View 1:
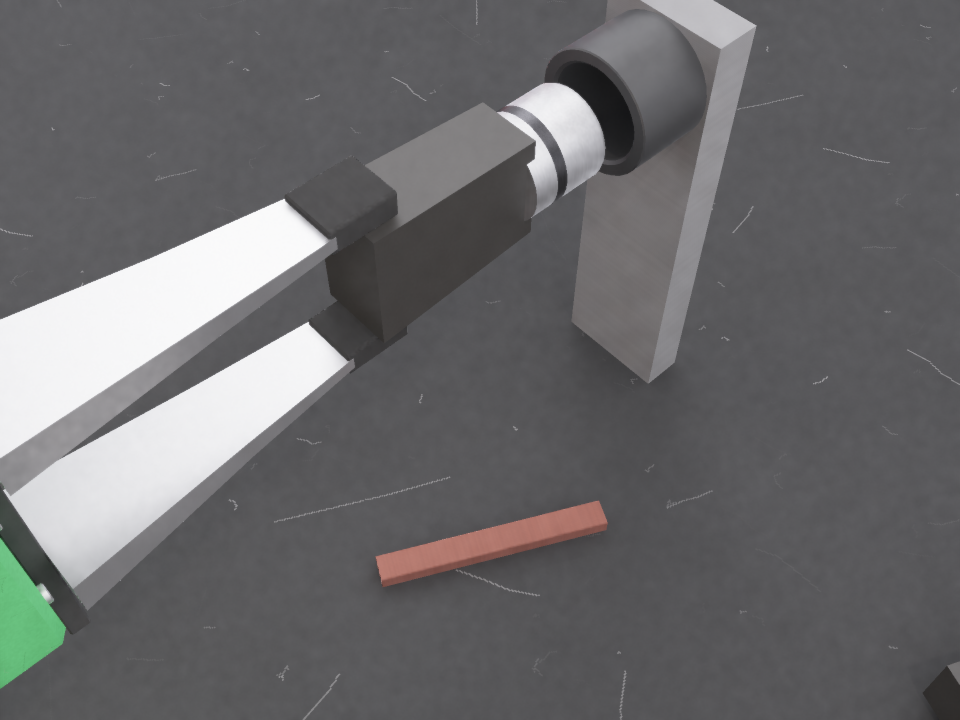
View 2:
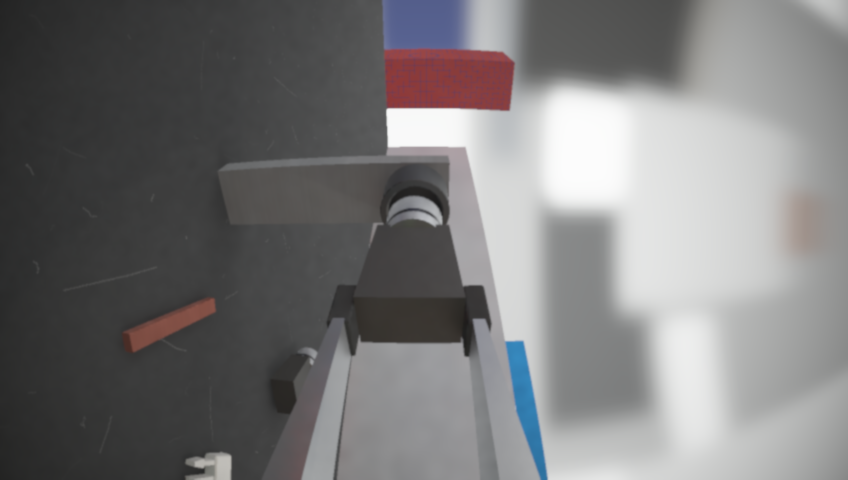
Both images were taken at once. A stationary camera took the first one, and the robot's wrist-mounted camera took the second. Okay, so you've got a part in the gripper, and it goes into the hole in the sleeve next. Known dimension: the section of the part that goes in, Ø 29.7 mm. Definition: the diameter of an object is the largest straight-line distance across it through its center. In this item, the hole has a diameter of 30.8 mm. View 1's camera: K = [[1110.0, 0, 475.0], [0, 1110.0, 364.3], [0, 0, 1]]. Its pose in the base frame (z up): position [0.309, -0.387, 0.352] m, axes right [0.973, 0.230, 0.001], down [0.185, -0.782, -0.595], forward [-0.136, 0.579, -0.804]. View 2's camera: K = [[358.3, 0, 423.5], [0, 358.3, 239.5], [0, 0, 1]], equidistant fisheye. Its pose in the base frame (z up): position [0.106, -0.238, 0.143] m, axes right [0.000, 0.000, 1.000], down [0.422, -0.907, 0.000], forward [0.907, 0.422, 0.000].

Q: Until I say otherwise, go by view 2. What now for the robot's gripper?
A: It's lined up and straight, so slide it straight in.
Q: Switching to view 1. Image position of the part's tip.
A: [569, 129]
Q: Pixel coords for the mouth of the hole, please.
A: [592, 114]
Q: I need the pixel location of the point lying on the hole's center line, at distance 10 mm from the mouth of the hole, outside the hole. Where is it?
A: [567, 129]
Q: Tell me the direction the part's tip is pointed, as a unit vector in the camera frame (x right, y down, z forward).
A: [0.74, -0.54, 0.40]
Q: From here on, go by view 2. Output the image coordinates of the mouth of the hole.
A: [414, 212]
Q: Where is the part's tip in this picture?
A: [414, 219]
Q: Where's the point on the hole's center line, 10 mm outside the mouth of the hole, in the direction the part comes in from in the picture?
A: [414, 220]
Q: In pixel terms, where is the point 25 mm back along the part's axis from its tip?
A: [413, 243]
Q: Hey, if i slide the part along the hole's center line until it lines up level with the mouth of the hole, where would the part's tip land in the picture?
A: [414, 212]
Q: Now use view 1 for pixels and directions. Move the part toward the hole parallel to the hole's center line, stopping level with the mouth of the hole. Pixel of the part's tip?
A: [592, 114]
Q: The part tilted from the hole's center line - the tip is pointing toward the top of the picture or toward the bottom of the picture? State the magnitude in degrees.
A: 0°
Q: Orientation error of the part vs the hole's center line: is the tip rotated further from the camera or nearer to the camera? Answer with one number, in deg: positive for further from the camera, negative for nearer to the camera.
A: 0
